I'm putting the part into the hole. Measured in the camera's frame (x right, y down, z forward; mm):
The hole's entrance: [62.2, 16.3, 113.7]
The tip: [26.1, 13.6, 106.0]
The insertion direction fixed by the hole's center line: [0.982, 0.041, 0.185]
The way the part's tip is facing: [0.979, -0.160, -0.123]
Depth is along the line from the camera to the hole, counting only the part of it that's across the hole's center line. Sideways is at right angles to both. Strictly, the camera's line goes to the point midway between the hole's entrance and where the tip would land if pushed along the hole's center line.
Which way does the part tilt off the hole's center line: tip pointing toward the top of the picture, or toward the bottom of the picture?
Up

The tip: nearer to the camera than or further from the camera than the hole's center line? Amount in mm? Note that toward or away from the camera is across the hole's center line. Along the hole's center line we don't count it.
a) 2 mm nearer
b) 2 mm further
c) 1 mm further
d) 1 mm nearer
d

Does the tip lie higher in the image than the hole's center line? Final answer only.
Yes

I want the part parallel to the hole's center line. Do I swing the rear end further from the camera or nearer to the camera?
Nearer
